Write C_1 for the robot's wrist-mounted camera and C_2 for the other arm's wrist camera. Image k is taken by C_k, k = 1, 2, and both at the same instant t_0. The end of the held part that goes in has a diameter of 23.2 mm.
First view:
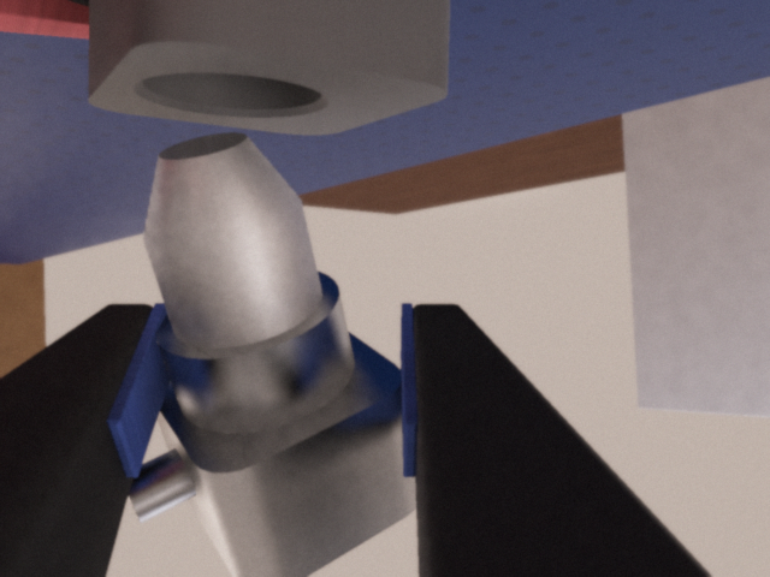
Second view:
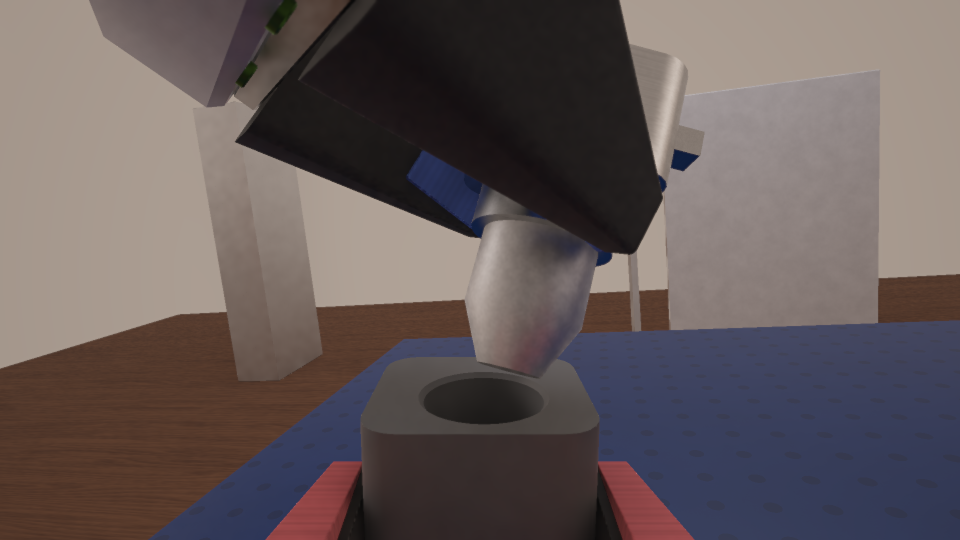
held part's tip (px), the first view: [203, 145]
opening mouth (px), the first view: [233, 98]
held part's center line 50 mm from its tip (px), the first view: [283, 432]
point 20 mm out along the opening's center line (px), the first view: [231, 247]
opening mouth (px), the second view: [483, 394]
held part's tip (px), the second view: [508, 370]
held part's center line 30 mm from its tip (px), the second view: [544, 224]
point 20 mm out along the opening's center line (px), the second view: [483, 294]
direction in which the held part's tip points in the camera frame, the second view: [-0.26, 0.94, -0.22]
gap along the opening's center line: 6 mm
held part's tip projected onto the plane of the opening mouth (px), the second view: [508, 400]
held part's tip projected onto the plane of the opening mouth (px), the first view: [203, 101]
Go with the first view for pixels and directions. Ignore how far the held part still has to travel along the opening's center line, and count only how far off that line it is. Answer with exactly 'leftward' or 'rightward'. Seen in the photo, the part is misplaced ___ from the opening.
leftward
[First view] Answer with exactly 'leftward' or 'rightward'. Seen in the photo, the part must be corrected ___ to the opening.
rightward
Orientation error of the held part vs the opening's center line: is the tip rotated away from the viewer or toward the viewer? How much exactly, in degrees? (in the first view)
toward, 21.7°
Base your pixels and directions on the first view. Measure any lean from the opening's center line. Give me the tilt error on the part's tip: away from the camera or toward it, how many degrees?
Toward the camera, 21.7°
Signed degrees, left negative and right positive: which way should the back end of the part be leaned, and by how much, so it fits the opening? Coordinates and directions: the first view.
-15.7°
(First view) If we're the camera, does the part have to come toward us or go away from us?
toward us
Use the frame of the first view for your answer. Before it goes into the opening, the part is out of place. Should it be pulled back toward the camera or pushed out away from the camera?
Pulled back
